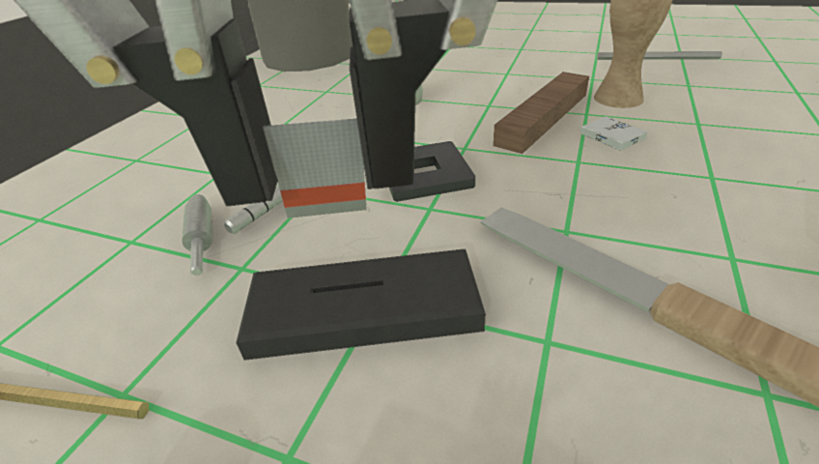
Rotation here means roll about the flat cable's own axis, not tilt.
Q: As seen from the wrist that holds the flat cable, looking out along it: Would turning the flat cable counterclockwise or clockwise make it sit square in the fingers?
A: clockwise

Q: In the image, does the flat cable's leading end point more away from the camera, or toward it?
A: away

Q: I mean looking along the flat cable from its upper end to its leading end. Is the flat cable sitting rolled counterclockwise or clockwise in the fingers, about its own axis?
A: counterclockwise

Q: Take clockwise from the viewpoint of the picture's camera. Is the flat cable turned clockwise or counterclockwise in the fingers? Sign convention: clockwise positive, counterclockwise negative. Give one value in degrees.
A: -3
